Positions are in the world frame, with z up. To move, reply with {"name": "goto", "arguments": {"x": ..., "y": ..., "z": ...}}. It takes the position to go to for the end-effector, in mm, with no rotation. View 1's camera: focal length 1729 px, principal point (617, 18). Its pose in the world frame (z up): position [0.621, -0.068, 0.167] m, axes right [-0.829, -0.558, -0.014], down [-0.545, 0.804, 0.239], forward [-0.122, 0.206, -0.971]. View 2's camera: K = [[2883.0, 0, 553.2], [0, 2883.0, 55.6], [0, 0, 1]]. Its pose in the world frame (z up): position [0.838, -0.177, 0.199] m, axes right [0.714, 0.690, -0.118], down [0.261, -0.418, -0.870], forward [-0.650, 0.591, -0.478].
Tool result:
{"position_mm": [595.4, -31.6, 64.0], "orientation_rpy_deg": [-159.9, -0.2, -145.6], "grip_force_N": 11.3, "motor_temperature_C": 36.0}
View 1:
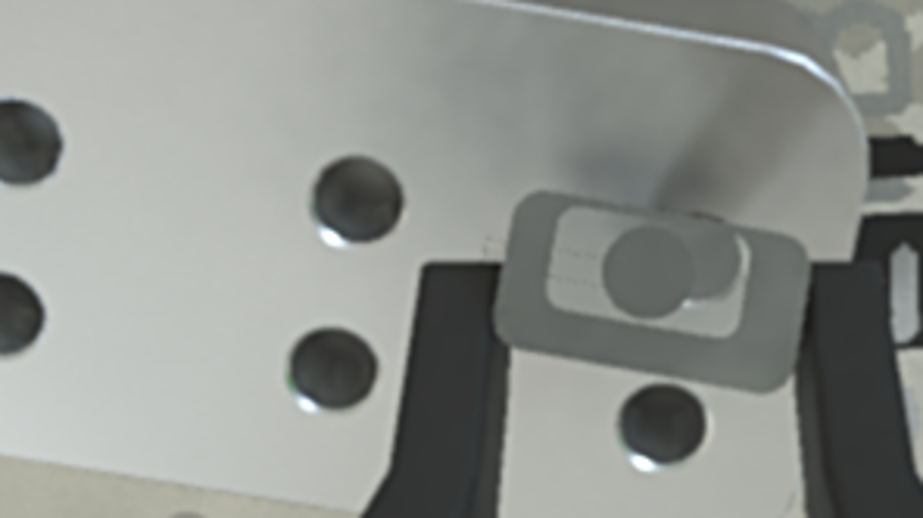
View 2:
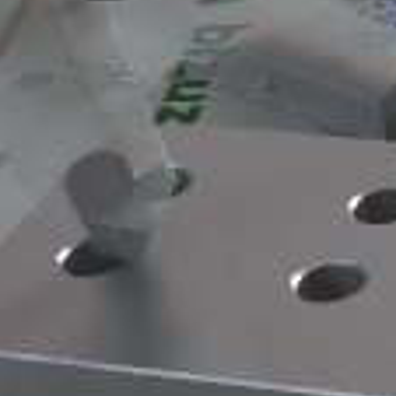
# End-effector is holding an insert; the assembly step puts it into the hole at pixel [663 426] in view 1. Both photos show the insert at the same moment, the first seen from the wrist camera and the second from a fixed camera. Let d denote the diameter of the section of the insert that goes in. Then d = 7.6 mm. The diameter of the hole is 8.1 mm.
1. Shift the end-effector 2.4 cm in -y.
{"name": "goto", "arguments": {"x": 595.4, "y": -55.6, "z": 64.0}}

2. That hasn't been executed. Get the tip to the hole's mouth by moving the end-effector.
{"name": "goto", "arguments": {"x": 585.3, "y": -19.3, "z": 63.1}}
